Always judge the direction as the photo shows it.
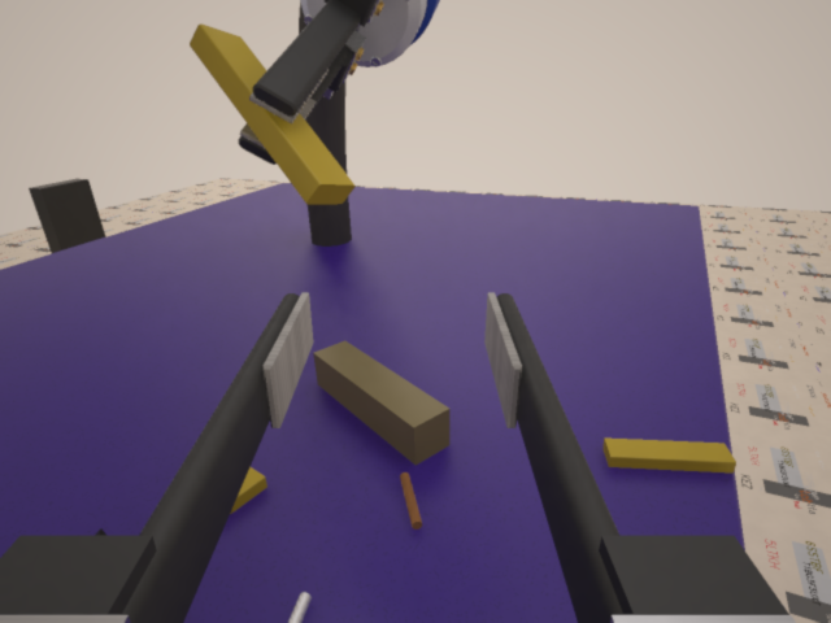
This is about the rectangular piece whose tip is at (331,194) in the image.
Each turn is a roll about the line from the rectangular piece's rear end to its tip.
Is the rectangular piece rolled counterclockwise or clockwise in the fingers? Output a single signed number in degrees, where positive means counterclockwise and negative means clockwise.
-16
